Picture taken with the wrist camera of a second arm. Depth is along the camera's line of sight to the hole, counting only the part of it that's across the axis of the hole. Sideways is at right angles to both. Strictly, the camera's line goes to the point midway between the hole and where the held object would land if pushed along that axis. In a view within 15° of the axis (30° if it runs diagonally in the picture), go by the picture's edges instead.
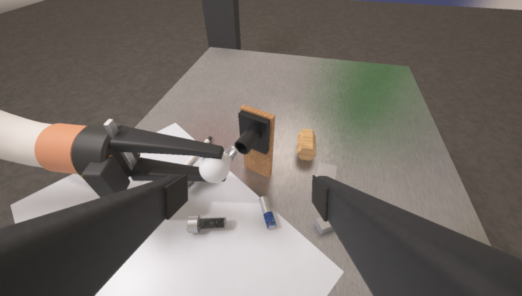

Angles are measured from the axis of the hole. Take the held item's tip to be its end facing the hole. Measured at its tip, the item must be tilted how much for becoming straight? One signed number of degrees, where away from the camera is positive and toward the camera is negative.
-5°

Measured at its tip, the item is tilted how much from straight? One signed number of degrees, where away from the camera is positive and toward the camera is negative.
+5°

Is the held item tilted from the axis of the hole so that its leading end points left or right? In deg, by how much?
Right, 6°

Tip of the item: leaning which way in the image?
Right

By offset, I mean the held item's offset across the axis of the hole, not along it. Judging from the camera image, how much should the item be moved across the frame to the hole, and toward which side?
5 mm toward the right

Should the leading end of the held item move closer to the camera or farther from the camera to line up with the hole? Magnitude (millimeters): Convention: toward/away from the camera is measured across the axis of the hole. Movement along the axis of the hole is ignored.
Unclear from this view: probably between 9 mm closer and 1 mm farther. A closer look or another angle would help.

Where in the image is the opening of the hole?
[241, 148]

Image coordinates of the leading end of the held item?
[233, 151]

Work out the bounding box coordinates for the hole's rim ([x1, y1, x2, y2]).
[235, 142, 247, 153]

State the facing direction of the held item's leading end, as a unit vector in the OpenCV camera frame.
[0.53, -0.52, 0.68]

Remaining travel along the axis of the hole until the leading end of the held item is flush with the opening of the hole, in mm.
10 mm

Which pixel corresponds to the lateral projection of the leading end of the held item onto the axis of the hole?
[237, 152]

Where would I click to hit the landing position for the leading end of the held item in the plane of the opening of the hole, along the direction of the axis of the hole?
[237, 146]

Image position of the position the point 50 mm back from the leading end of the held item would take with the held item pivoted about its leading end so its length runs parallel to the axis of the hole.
[210, 177]
